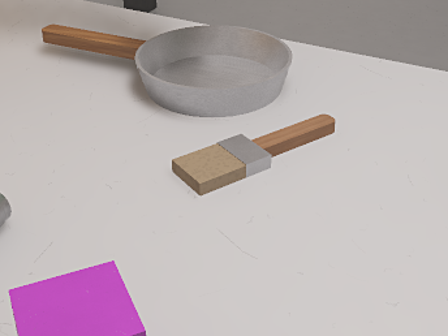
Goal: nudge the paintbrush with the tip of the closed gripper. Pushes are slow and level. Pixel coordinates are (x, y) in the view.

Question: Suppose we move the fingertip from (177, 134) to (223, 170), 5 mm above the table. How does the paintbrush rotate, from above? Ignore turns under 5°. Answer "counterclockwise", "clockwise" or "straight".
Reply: counterclockwise
